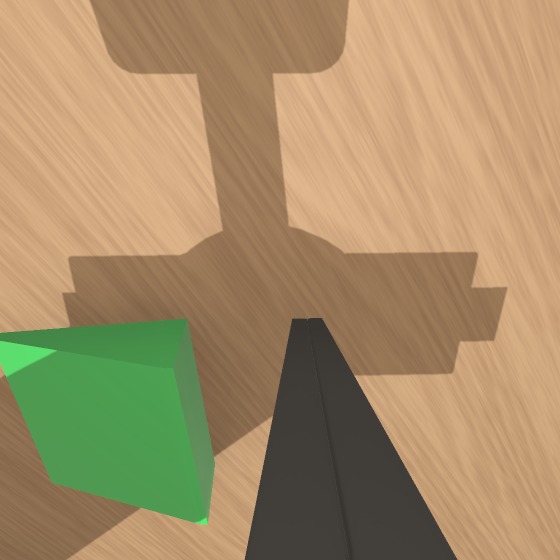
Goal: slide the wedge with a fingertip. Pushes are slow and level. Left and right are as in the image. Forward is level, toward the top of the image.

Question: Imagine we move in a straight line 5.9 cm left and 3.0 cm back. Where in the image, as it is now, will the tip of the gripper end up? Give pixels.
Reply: (105, 419)

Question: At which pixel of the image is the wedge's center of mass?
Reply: (131, 420)

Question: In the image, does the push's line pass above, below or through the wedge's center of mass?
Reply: Above it

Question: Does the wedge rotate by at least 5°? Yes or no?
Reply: Yes

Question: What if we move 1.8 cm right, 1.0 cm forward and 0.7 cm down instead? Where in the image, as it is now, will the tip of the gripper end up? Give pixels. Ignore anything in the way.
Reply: (372, 288)

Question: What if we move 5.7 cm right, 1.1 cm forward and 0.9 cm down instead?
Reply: (509, 279)
